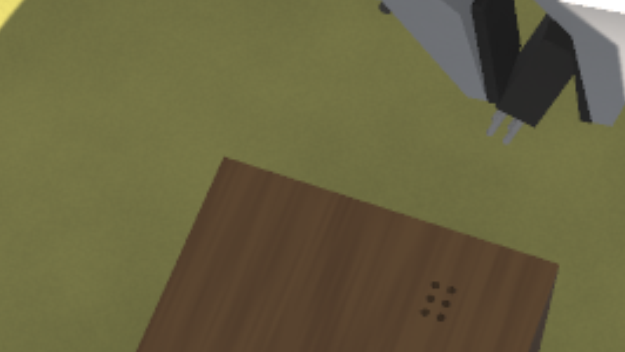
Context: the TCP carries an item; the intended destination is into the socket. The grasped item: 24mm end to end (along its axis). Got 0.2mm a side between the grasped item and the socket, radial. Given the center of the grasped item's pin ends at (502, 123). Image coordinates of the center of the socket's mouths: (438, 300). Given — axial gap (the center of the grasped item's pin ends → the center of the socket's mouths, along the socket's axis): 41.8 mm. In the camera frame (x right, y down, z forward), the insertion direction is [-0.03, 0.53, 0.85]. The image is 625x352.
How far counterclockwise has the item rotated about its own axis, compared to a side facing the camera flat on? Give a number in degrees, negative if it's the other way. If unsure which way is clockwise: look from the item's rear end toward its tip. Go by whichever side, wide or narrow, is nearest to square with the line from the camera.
+11

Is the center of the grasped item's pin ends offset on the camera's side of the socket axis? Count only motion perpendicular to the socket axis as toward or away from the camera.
no

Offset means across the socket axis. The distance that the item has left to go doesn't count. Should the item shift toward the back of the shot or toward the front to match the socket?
Toward the front
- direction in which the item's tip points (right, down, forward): [-0.31, 0.50, 0.81]
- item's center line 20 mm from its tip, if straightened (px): (518, 39)
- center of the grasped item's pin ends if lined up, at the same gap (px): (462, 149)
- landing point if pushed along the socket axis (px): (475, 276)
